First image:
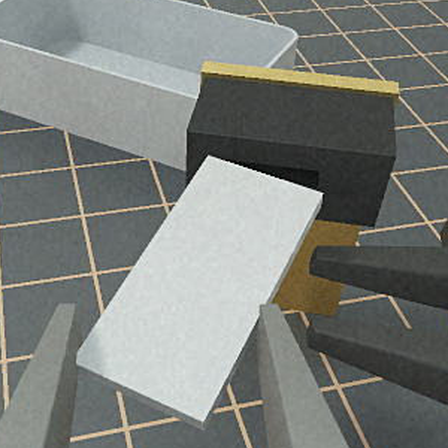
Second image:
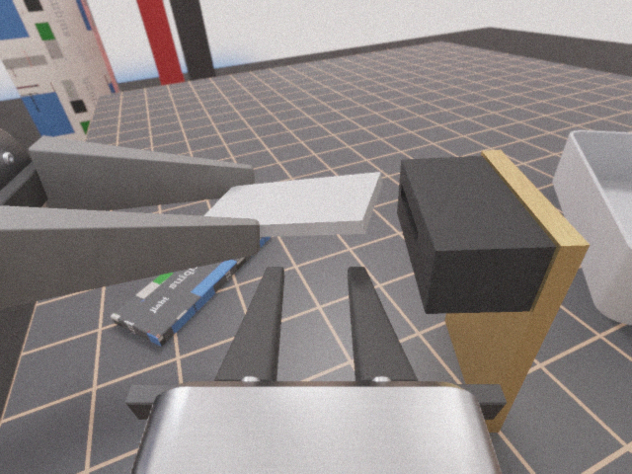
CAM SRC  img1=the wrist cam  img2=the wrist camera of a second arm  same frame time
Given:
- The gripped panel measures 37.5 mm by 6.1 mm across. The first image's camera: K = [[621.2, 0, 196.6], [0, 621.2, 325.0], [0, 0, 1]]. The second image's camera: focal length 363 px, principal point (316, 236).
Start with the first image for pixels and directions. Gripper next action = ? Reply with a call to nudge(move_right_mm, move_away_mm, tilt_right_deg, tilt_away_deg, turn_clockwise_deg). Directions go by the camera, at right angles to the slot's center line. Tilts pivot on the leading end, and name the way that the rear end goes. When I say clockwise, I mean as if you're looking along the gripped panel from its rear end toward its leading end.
nudge(-1.4, 7.7, 16, -13, 1)

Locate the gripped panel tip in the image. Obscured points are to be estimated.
(264, 180)

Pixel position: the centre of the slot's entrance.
(260, 172)

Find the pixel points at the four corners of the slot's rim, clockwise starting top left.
(204, 156), (320, 171), (317, 188), (203, 173)

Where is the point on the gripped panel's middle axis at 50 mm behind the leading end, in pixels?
(189, 306)

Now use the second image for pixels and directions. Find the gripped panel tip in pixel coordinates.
(373, 200)

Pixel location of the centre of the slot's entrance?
(408, 212)

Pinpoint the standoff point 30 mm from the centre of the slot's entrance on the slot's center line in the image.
(336, 215)

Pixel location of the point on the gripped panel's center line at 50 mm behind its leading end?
(267, 207)

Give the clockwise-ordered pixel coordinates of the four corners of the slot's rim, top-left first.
(401, 183), (418, 232), (416, 246), (400, 196)

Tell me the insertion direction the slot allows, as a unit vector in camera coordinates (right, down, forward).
[1.00, -0.04, -0.06]

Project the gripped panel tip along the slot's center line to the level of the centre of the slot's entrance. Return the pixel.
(410, 198)

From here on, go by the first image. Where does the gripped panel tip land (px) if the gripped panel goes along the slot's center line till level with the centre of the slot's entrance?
(268, 153)
